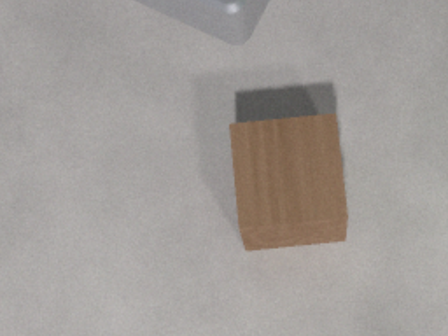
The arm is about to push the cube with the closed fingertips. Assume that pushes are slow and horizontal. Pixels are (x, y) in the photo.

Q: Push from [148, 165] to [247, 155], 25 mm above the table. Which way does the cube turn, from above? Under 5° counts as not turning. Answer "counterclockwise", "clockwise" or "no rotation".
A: clockwise
